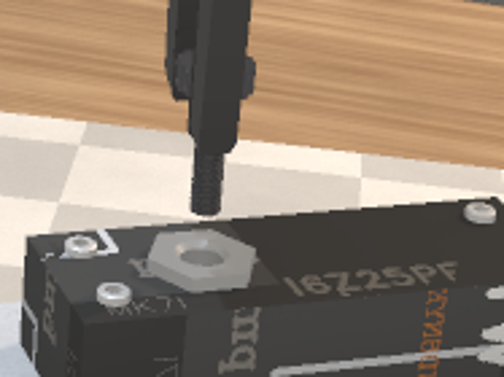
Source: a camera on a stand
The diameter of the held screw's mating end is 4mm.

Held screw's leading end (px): (204, 210)
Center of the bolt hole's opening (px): (202, 253)
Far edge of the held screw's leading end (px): (205, 203)
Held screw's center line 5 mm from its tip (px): (207, 173)
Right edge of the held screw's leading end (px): (220, 211)
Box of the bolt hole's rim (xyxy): [180, 243, 223, 263]
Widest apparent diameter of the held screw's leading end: 32 px
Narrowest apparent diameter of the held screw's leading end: 14 px
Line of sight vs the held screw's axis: 65°
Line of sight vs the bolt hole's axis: 64°
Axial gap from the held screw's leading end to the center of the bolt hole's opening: 6.2 mm
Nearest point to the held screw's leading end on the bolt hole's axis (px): (206, 208)
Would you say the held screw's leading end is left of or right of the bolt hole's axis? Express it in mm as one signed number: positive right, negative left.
-0.2
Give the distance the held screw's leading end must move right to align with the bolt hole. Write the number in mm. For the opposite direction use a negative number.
0.2
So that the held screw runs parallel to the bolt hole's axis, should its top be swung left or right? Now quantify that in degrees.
Right, 1°
